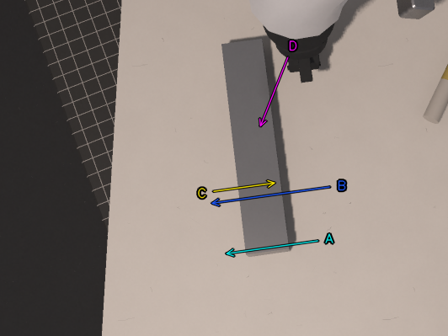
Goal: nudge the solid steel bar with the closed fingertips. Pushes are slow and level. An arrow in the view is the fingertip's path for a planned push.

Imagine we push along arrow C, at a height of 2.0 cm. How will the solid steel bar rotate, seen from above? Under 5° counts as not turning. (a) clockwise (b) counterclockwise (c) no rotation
b
